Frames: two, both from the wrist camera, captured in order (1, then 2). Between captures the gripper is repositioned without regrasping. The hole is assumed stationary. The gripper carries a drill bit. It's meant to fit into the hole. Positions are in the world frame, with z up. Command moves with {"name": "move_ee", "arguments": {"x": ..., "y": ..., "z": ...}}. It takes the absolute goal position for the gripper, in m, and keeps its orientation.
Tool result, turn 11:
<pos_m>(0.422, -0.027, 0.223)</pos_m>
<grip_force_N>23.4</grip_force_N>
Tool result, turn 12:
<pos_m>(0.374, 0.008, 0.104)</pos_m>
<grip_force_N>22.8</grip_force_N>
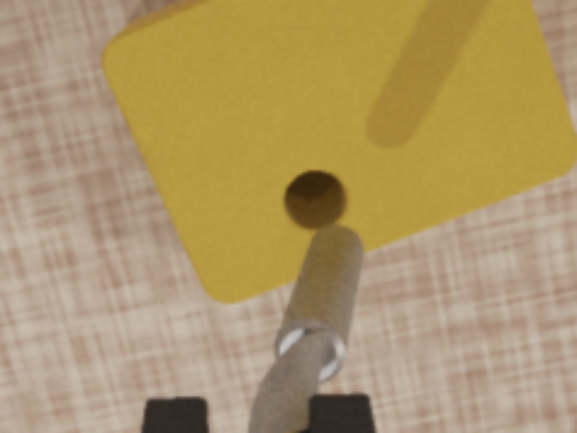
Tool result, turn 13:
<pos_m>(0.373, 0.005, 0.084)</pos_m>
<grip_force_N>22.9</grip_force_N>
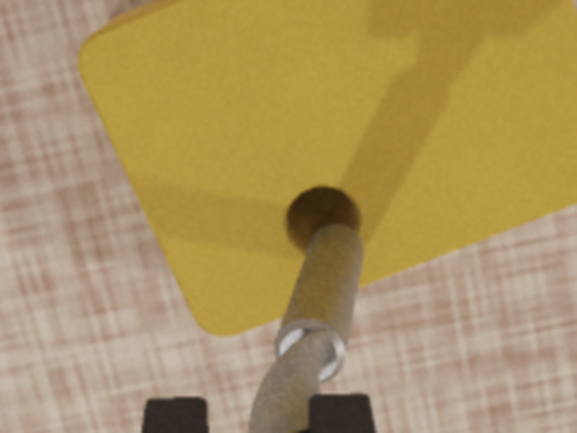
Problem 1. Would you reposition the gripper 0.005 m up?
{"name": "move_ee", "arguments": {"x": 0.373, "y": 0.005, "z": 0.089}}
